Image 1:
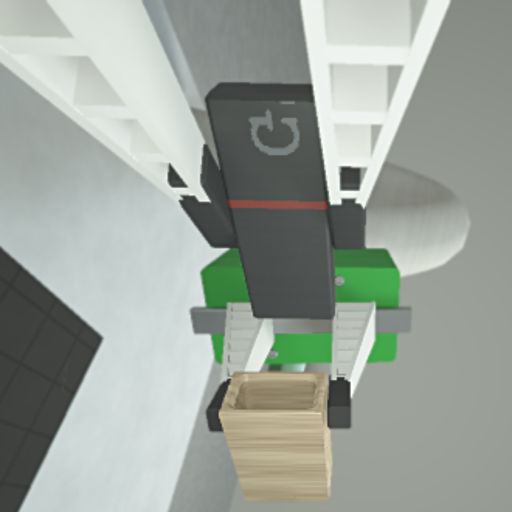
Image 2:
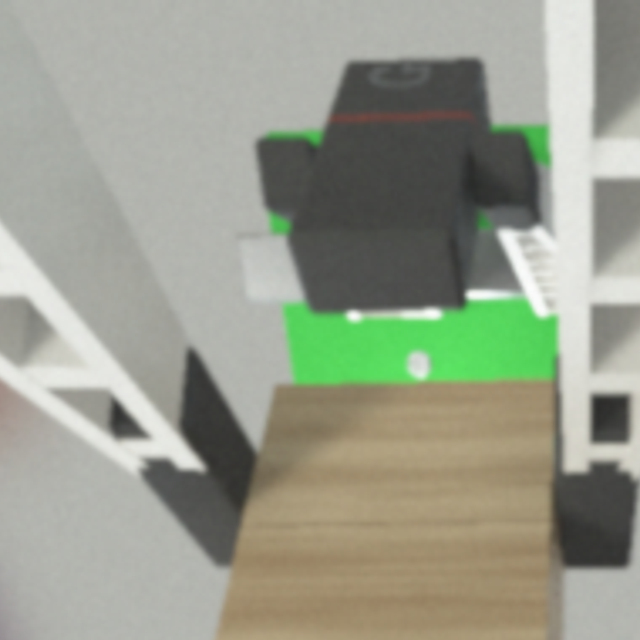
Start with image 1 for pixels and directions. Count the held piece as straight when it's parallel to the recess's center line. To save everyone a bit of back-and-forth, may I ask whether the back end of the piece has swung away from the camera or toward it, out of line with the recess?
Toward
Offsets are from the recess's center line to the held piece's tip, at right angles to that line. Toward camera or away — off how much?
0.8 mm away from the camera.
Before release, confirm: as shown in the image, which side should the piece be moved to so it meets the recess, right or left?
Left
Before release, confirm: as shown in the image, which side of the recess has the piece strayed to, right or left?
Right
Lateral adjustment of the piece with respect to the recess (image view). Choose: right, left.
Left
